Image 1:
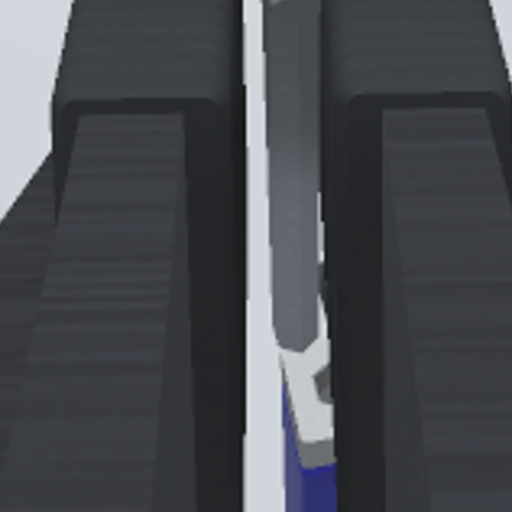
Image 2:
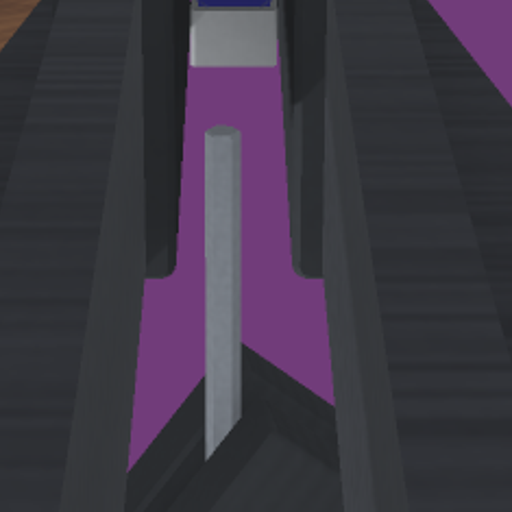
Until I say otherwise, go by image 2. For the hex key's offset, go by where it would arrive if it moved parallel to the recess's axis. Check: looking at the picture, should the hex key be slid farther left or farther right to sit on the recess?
Farther right

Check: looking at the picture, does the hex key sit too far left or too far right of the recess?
Too far left

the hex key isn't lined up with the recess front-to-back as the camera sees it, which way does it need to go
forward, toward the camera

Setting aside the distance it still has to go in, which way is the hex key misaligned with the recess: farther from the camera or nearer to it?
Farther

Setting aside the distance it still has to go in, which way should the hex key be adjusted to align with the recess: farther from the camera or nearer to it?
Nearer
